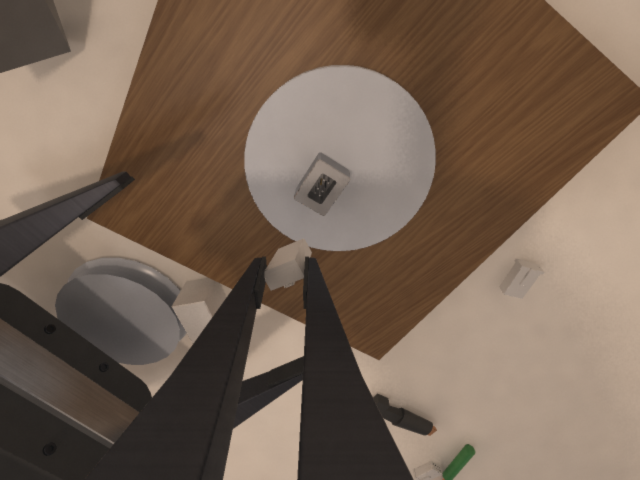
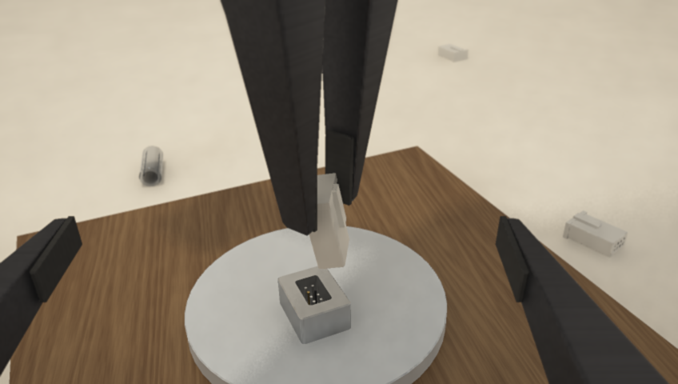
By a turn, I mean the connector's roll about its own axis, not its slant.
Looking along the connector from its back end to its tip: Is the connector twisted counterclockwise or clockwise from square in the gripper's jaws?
Counterclockwise
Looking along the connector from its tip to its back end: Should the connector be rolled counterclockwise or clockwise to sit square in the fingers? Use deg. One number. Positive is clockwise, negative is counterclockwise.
-26
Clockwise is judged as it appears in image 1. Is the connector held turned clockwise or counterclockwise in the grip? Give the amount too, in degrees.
26 degrees counterclockwise
